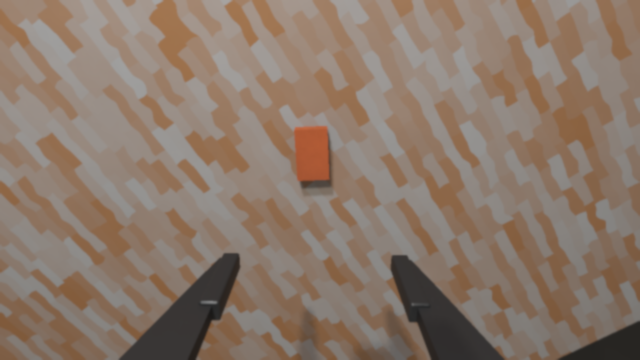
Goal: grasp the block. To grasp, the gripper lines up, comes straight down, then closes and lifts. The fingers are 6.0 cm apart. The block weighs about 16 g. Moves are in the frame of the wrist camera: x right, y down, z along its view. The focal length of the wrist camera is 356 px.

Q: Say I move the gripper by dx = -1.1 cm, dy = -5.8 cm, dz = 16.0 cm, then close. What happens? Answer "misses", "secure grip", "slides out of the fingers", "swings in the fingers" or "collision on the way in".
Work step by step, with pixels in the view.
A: Open fingertips: [269, 149] and [339, 150]
Their height above the table: 0.2 cm
Way in: clear.
The fingers overlap it by 1.3 cm from their tips.
Width at the pads: 2.6 cm
Once gripped, the pads press on it head-on.
Weight: about 16 g
Center of mass: [312, 153], 0.2 cm horizontally from the middle of where it's gripped
The pads can hold that.
Answer: secure grip

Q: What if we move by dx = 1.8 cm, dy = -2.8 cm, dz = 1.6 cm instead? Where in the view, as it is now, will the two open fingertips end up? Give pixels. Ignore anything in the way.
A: [288, 189] and [422, 190]

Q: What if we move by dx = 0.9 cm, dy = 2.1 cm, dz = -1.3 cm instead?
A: [256, 326] and [421, 328]

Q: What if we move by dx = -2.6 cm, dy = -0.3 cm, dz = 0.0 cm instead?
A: [175, 254] and [325, 255]

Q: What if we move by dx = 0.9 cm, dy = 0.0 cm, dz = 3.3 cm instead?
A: [273, 245] and [394, 246]
